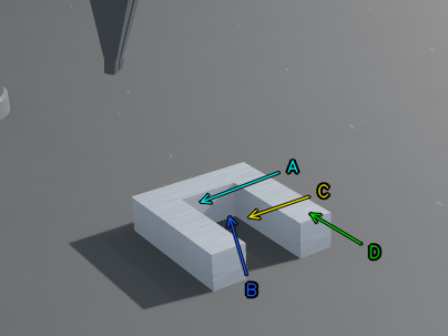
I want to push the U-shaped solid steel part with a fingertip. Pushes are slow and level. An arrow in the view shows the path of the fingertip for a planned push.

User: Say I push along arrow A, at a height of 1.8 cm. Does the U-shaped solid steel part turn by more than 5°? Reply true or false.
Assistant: true
